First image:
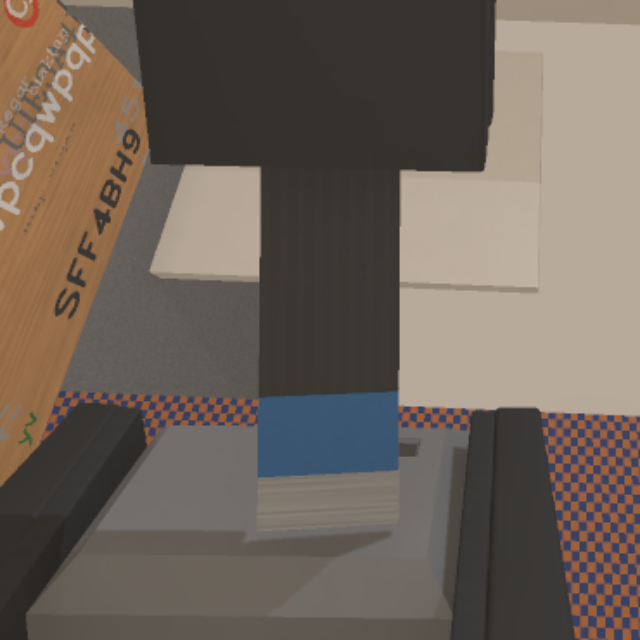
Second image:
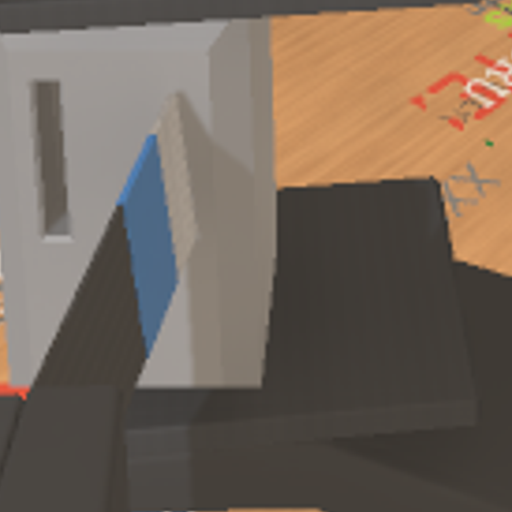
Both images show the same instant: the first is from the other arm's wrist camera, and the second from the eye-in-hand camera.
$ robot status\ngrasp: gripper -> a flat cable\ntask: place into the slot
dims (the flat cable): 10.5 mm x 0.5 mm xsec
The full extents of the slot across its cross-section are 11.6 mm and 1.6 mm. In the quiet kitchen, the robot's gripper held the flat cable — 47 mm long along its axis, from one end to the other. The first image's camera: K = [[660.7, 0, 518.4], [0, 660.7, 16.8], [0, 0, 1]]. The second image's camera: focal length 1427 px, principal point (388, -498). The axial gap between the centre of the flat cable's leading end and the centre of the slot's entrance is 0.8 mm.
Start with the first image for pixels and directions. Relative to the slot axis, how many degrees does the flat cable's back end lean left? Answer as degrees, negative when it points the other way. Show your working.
Tip at (328, 524)
20 mm back along its center line: (330, 261)
If it were straight, that would be at (319, 278)
The difference has a component of 10.7 px right
At about 14.09 px/mm, that's 10.7 / 14.09 = 0.8 mm
Its back end leans asin(0.8 / 20) = 2° that way, so its tip points left
So: -2
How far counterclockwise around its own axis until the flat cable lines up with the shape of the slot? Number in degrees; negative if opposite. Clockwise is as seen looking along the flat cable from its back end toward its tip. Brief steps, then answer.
Across its tip, its midline runs from (258, 529) to (398, 520)
Matched to the slot, that would run from (260, 524) to (397, 525)
So it's rolled about 5° counterclockwise
So: -5
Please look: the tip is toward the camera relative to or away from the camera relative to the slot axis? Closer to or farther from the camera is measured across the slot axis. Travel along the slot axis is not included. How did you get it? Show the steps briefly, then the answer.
The first image: tip at (328, 524), slot at (351, 446)
The second image: tip at (182, 164), slot at (51, 162)
Let g be the gap along the axis, d the offset away from the first image's camera, and s the offset to the right in the first image
s ≈ -2.0 mm
In the first image it looks -4.8 mm out along the axis: 0.77 g + 0.64 d + 0.01 s = -4.8
In the second image it looks 8.0 mm across the axis (right is positive): -0.8 d - 0.6 s = 8.0
Solving: g = 0.9 mm, d = -8.5 mm
So: Toward
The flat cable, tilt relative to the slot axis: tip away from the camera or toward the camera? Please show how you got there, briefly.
If it were straight, the flat cable would be seen about 46° from end-on
It's seen about 54° from end-on
Its back end leans 54 - 46 = 8° away from the camera, so its tip points toward the camera
So: Toward
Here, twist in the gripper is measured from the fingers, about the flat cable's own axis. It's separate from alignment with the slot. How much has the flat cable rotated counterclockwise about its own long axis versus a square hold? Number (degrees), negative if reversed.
5
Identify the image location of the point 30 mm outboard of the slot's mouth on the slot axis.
(342, 121)
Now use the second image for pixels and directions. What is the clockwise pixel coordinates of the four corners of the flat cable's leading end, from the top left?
(168, 92), (175, 92), (196, 234), (189, 234)
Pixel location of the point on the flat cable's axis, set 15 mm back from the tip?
(102, 352)
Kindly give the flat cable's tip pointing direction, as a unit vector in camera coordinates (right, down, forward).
[0.15, -0.23, 0.96]
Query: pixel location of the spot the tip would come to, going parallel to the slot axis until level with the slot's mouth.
(184, 155)
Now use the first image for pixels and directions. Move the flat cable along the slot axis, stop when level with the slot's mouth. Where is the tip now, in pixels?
(329, 534)
